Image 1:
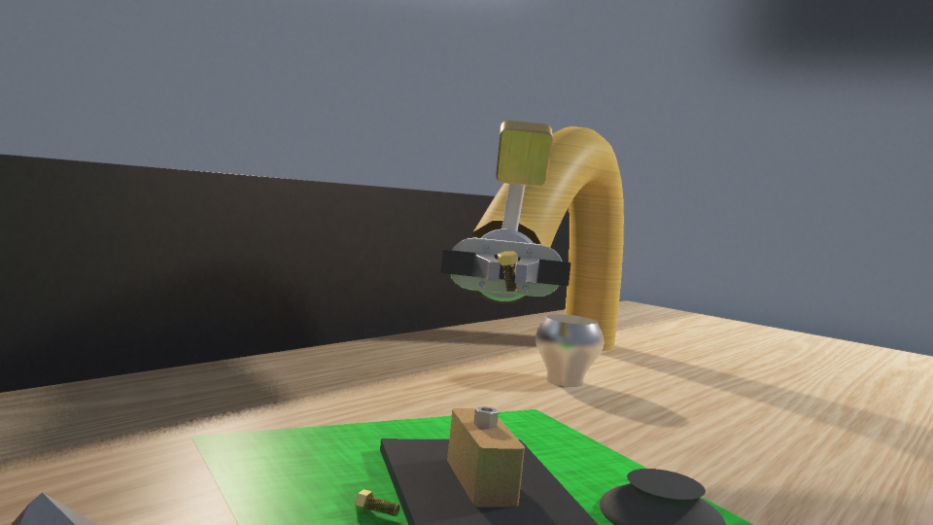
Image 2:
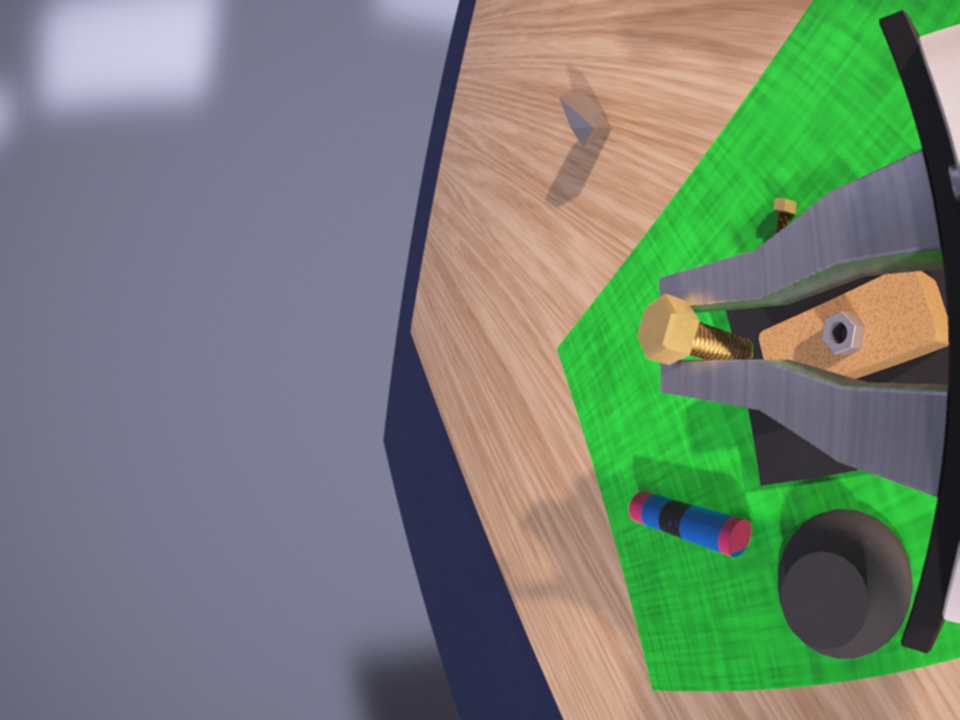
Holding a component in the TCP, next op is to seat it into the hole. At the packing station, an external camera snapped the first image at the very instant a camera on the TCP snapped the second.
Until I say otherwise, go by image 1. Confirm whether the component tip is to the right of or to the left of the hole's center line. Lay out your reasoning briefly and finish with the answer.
Leading end at [511, 290], hole at [486, 409]
Gap along the axis ≈ 83.8 mm
Pushed straight in, it lands at [499, 406]
Its miss has a component of 12.2 px to the right
Scale that way ≈ 1.41 px/mm
Offset = 12.2 / 1.41 = 8.7 mm
Answer: right

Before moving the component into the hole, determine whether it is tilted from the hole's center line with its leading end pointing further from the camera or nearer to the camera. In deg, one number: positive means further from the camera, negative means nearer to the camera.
+10

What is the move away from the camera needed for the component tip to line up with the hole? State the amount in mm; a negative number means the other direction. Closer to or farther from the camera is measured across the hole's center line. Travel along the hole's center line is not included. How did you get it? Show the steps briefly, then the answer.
Image 1: leading end at [511, 290], hole at [486, 409]
Image 2: leading end at [742, 354], hole at [837, 332]
Let g be the gap along the axis, d the offset away from image 1's camera, and s the offset to the right in image 1
s ≈ 8.6 mm
In image 1 it looks 83.7 mm out along the axis: 0.96 g + 0.29 d = 83.7
In image 2 it looks 23.2 mm out along the axis: 0.41 g - 0.91 d - 0.09 s = 23.2
Solving: g = 83.7 mm, d = 11.4 mm
Answer: -11.4
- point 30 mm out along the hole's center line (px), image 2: [803, 328]
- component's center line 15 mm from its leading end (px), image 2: [697, 339]
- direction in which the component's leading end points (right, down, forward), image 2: [0.95, 0.21, 0.21]
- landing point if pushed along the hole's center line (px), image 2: [864, 356]

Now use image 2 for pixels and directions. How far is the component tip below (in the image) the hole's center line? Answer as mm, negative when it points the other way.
+8.0

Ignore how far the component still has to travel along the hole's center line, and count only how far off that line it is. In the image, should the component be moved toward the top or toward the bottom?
Top
